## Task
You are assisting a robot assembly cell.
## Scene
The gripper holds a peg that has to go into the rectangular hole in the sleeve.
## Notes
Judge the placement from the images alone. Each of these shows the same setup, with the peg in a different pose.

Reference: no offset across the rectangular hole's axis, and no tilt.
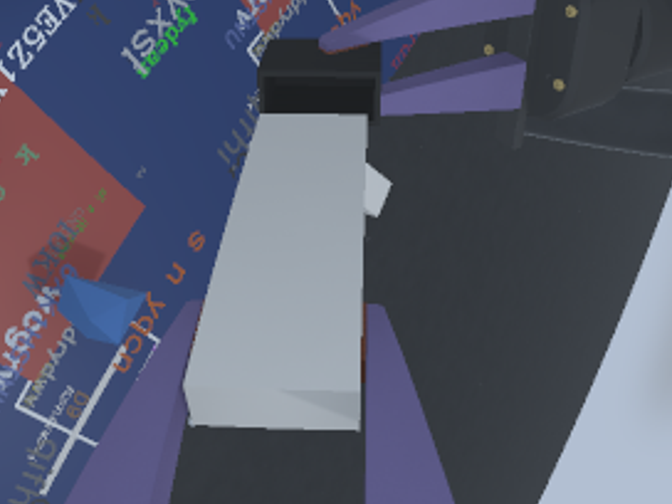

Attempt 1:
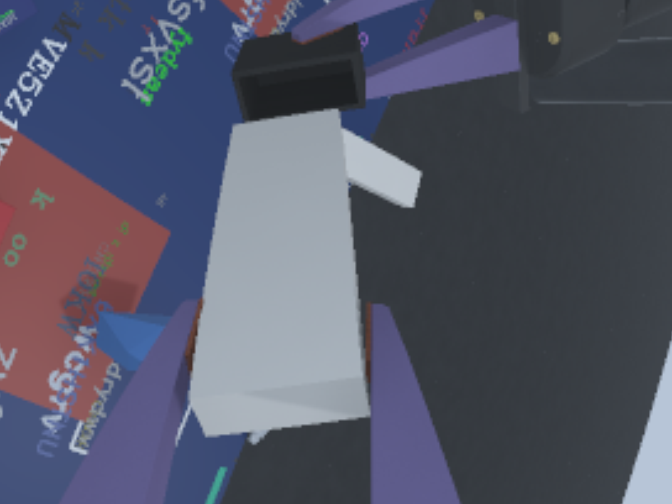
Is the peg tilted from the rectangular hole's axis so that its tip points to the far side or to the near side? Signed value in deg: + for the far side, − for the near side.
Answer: 1
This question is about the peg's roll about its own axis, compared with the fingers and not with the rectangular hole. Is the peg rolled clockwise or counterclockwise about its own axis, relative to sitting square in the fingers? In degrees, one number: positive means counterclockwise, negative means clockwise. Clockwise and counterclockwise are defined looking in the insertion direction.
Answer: 8
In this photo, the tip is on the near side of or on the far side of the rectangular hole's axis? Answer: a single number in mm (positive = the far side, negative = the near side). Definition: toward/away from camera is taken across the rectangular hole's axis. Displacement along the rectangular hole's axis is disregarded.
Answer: 6
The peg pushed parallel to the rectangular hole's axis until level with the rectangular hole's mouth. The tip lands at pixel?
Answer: [293, 106]

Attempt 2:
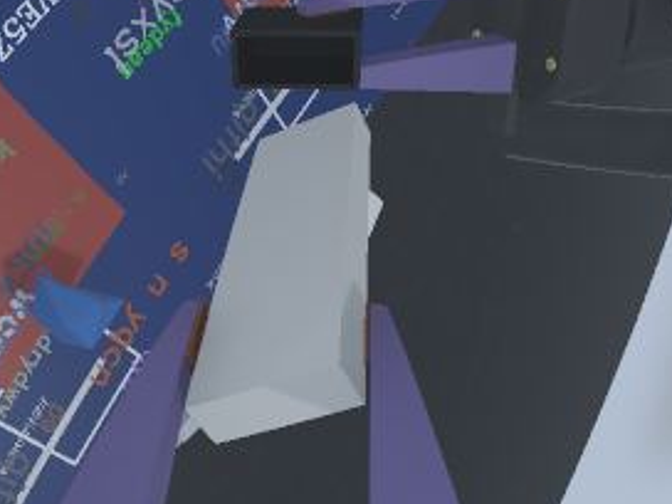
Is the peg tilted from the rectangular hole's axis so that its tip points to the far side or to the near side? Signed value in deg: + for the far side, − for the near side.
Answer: -3
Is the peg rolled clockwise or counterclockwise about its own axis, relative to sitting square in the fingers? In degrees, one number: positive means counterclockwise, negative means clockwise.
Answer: 24
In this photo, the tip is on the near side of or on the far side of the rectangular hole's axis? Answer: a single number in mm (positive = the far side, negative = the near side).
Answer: 17
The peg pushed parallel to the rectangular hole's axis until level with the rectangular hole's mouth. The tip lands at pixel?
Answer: [318, 116]

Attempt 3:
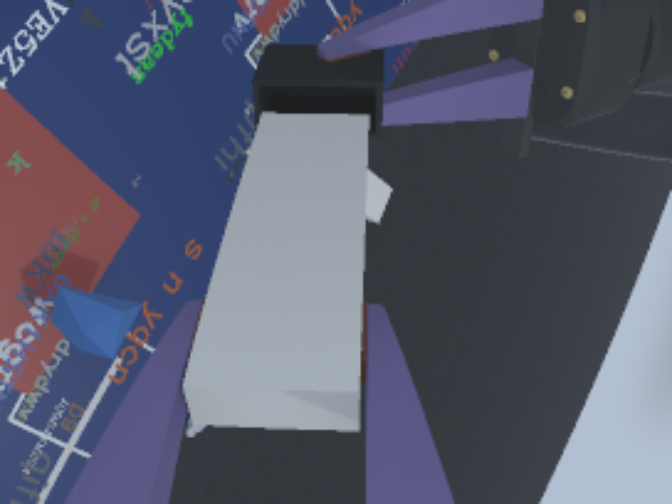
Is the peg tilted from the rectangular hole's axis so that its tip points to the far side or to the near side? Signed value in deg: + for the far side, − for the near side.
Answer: 0
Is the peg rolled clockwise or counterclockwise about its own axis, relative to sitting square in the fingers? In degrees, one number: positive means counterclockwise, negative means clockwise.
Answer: 0
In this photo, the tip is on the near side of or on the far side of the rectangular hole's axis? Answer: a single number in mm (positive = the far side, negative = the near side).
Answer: 2
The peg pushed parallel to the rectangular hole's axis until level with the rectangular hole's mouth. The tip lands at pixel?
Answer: [318, 114]

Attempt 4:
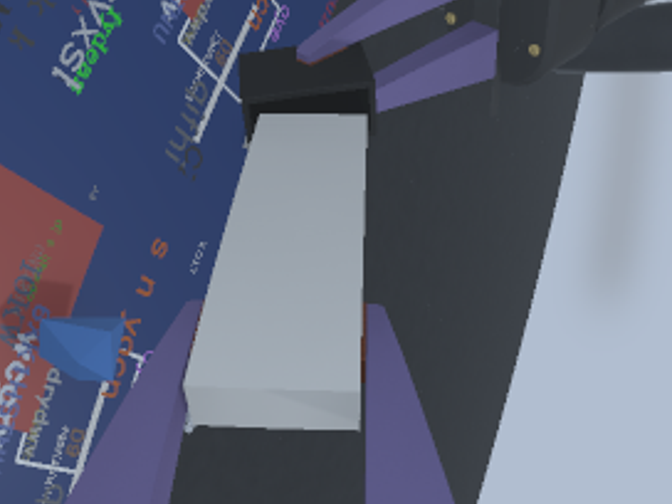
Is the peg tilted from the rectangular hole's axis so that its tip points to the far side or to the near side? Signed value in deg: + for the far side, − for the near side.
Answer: 7
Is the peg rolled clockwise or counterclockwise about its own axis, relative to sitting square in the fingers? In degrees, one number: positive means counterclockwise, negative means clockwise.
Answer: 0
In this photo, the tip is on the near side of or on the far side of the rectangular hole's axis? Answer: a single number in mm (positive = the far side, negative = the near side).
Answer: 2
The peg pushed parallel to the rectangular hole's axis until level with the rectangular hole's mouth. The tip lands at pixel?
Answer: [312, 123]

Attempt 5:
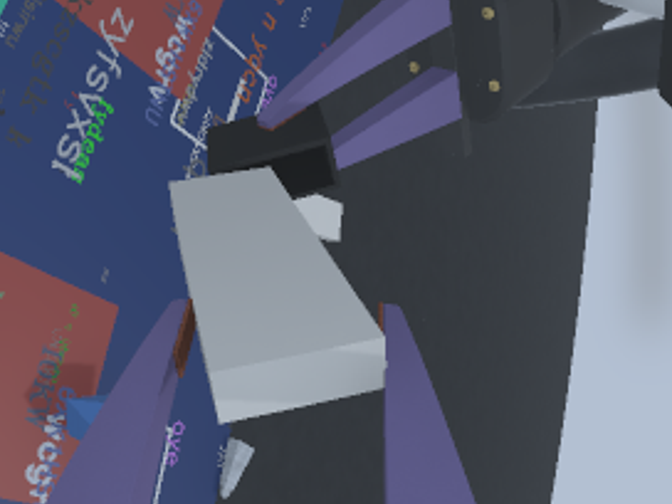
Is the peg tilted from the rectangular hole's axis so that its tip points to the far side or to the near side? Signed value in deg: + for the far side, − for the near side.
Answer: 12
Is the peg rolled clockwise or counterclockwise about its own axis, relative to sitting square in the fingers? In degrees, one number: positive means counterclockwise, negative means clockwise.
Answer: 4
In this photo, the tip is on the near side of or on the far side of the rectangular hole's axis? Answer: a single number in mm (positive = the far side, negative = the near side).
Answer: -4
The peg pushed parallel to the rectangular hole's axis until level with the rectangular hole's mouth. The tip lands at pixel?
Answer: [220, 178]
